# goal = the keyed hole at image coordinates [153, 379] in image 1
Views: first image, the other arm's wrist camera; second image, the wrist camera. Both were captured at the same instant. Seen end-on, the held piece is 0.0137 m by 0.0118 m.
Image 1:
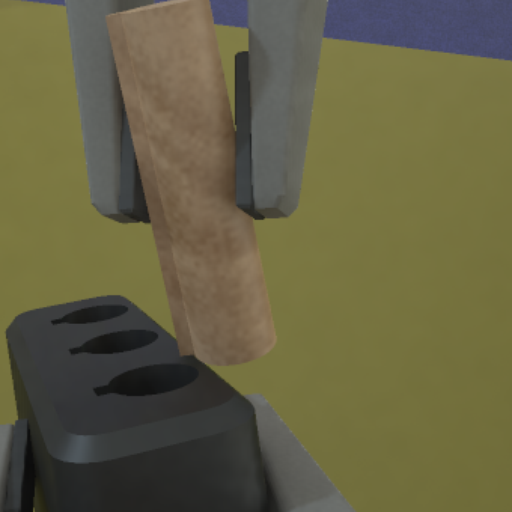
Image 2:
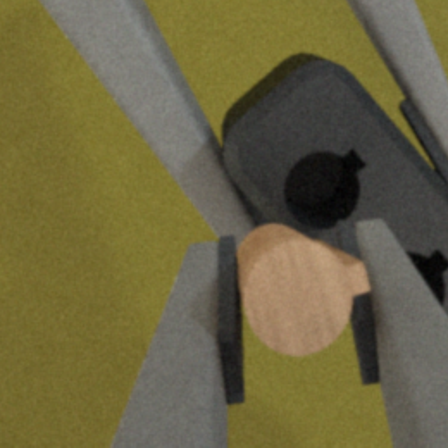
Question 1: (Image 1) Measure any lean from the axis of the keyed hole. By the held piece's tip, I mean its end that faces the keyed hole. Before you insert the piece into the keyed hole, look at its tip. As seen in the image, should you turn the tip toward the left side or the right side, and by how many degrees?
The left side, 4 degrees
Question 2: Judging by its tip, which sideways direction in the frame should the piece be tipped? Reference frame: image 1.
Left
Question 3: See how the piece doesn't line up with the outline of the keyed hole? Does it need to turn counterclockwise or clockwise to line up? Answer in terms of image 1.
counterclockwise
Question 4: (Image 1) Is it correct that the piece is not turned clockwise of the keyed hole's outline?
No
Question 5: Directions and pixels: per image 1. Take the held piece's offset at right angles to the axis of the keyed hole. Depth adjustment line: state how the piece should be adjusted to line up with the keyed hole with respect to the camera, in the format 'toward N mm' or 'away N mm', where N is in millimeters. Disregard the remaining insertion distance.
toward 6.3 mm
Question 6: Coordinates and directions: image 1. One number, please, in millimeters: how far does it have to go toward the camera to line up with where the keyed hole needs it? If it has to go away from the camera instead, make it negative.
+6.3 mm
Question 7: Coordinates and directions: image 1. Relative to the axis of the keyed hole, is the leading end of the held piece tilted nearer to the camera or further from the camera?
Further
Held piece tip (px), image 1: (235, 344)
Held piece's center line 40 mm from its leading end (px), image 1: (177, 69)
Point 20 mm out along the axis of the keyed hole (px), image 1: (132, 231)
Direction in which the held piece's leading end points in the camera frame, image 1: [0.21, 0.96, 0.18]
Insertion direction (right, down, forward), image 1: [0.14, 0.99, 0.02]
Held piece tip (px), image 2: (272, 263)
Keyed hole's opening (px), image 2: (322, 190)
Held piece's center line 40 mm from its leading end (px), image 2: (292, 288)
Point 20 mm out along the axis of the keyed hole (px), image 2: (338, 216)
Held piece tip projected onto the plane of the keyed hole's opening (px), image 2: (272, 261)
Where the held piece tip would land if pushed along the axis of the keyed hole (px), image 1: (236, 352)
